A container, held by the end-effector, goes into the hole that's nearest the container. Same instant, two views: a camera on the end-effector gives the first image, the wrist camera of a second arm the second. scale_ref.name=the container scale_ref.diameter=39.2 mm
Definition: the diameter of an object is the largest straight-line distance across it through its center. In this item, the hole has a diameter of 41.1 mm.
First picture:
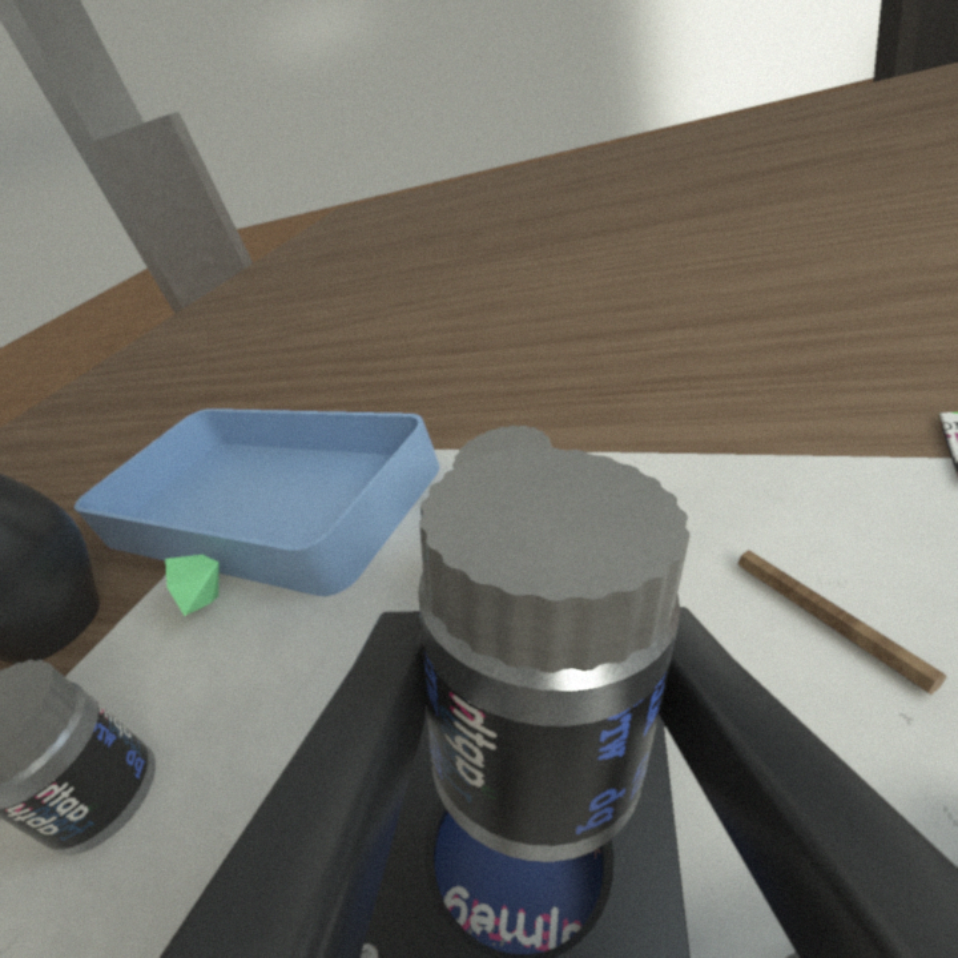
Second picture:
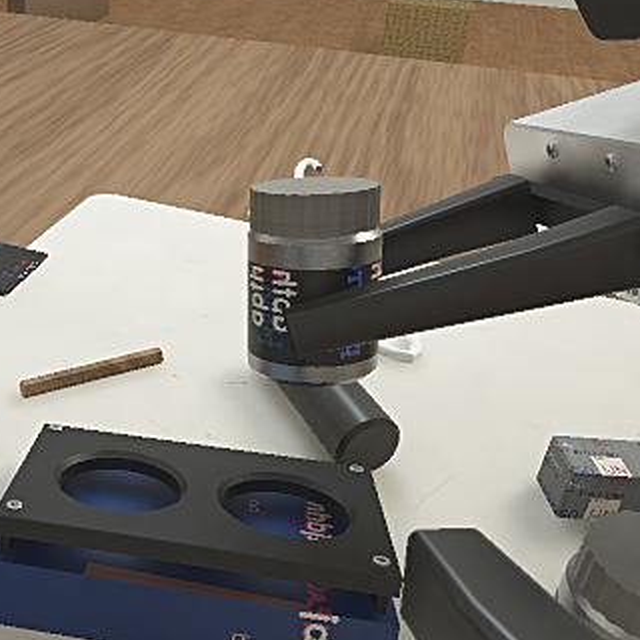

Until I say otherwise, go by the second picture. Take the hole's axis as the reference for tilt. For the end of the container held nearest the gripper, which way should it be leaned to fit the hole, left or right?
right

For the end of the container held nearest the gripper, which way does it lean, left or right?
left

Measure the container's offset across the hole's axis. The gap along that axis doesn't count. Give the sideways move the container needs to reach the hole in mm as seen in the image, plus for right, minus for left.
-1.3 mm

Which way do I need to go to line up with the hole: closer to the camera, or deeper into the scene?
Closer to the camera.

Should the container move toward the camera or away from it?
toward

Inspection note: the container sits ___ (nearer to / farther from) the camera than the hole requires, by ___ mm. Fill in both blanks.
Farther from, 2.2 mm
